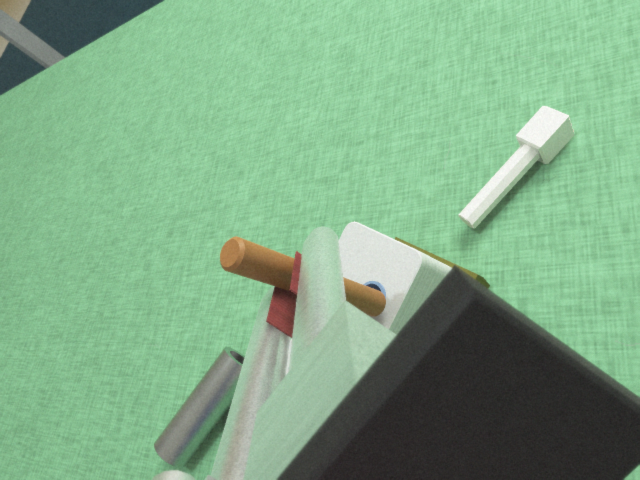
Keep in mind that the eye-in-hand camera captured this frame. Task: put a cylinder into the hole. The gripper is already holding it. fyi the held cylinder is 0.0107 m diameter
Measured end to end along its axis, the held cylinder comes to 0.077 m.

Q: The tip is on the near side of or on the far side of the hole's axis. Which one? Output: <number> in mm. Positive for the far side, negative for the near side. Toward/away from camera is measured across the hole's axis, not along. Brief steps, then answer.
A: Tip at (376, 303), hole at (370, 296)
Gap along the axis ≈ 1.5 mm
Pushed straight in, it lands at (378, 304)
Its miss has a component of 9.7 px to the near side
Scale that way ≈ 2.03 px/mm
Offset = 9.7 / 2.03 = 4.8 mm
Answer: -4.8

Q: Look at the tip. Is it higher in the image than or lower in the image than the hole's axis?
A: lower

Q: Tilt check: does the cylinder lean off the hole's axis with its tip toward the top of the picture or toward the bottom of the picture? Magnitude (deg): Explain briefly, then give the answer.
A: Tip at (376, 303)
50 mm back along its center line: (292, 274)
If it were straight, that would be at (291, 276)
The difference has a component of 1.9 px toward the top of the picture
At about 3.04 px/mm, that's 1.9 / 3.04 = 0.6 mm
Its tail end leans asin(0.6 / 50) = 1° that way, so its tip points toward the bottom of the picture
Answer: down, 1°

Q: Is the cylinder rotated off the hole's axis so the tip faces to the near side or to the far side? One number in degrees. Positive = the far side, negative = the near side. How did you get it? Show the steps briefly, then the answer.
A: If it were straight, the cylinder would be seen about 35° from end-on
It's seen about 35° from end-on
Its tail end leans 35 - 35 = 0°
Answer: 0

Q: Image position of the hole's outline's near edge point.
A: (380, 300)

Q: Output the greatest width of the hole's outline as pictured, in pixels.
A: 27 px

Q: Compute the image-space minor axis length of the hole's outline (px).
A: 22 px

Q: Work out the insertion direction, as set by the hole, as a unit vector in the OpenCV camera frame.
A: [0.64, 0.26, 0.72]

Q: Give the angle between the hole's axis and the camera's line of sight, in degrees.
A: 36°

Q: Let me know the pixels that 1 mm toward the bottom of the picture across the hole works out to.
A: 2.5

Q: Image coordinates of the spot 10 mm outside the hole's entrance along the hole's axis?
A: (356, 291)

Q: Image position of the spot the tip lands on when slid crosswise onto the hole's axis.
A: (368, 296)

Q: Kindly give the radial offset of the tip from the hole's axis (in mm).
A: 5.2 mm
